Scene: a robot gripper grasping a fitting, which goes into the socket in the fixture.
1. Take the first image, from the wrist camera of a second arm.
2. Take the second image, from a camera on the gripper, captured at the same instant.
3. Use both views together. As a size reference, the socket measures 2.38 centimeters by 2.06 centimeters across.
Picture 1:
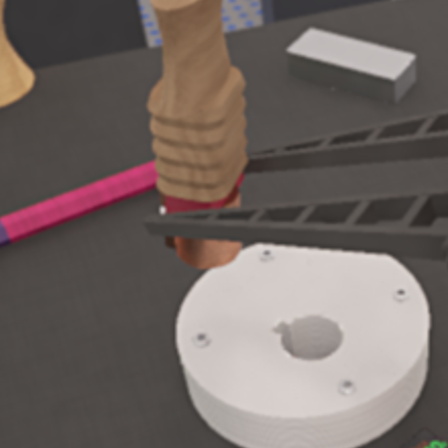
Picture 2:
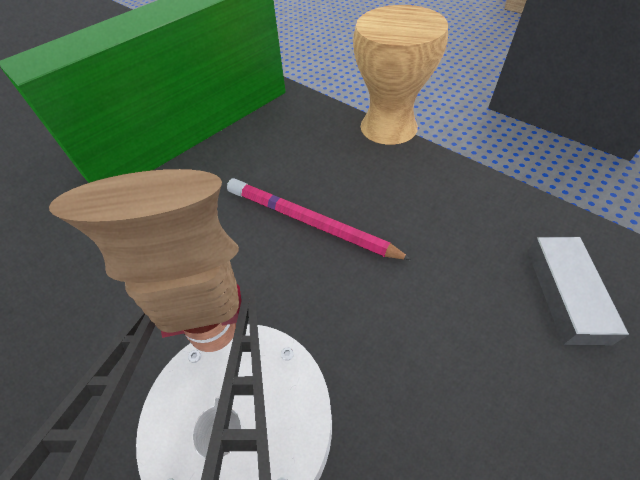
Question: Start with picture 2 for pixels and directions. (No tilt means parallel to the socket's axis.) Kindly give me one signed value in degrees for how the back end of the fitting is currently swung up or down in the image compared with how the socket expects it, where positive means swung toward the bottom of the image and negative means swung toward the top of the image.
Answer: +3°
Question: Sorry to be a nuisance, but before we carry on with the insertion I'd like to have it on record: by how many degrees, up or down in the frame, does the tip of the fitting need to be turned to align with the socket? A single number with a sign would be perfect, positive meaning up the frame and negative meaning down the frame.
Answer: -3°
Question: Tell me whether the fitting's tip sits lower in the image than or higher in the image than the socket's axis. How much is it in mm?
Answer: Higher, 34.6 mm
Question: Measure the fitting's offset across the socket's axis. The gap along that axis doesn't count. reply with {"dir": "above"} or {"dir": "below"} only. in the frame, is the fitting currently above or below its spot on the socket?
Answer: {"dir": "above"}
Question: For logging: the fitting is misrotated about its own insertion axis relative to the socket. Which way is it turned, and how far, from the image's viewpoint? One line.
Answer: counterclockwise 12 degrees
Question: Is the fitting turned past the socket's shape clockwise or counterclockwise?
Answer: counterclockwise
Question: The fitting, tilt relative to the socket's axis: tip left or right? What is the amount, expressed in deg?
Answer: Left, 5°
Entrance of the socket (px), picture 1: [312, 336]
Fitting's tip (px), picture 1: [209, 250]
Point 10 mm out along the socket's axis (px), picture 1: [310, 316]
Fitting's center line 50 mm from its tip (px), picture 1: [199, 111]
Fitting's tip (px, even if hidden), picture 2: [212, 329]
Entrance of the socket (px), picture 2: [216, 431]
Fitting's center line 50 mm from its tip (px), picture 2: [181, 272]
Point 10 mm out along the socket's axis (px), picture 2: [210, 426]
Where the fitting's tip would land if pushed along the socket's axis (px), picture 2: [227, 351]
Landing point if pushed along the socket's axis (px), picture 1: [220, 307]
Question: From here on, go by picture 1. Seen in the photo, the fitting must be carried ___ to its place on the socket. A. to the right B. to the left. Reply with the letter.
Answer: A
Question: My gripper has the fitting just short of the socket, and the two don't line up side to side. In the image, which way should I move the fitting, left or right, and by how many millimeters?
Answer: Right, 28.4 mm
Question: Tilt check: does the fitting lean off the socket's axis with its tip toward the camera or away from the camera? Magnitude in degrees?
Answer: Toward, 3°
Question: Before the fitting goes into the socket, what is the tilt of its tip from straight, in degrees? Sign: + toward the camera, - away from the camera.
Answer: +3°
